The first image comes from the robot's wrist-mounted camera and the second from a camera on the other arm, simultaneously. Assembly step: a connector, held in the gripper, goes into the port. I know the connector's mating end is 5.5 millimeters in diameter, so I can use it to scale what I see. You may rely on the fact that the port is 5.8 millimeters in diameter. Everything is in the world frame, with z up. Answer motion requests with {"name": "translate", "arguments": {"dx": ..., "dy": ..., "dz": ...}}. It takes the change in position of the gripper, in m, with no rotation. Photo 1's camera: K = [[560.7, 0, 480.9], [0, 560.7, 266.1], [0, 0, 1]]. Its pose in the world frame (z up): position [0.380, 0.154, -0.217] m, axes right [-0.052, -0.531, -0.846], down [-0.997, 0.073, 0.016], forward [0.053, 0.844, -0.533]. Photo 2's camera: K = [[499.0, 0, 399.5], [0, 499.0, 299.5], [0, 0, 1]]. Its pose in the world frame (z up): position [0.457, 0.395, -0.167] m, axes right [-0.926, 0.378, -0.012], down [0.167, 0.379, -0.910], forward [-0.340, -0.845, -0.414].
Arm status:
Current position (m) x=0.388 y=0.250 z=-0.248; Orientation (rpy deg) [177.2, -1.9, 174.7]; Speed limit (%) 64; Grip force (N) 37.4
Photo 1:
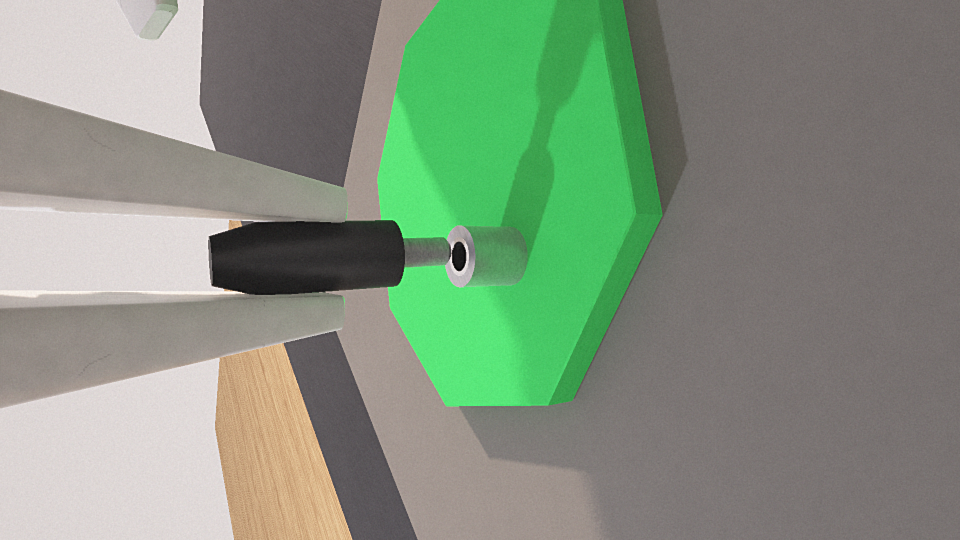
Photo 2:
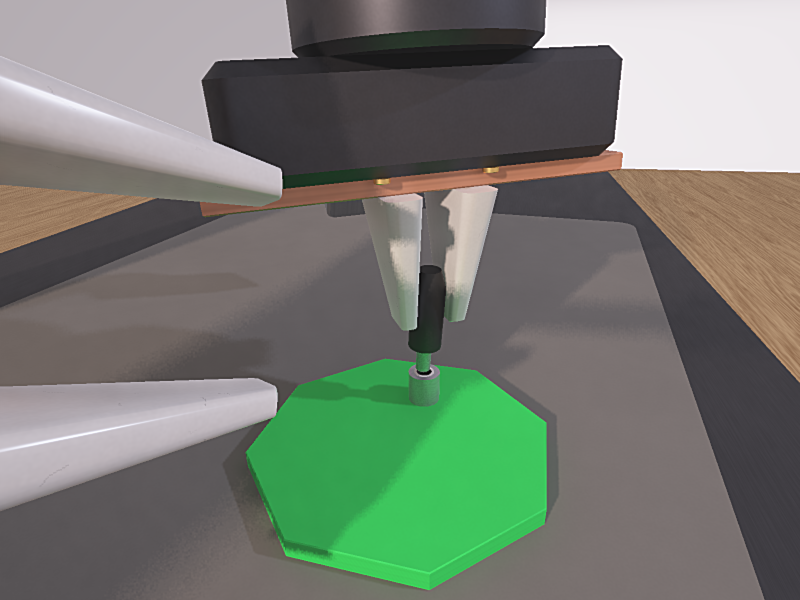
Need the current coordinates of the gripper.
x=0.388 y=0.250 z=-0.248
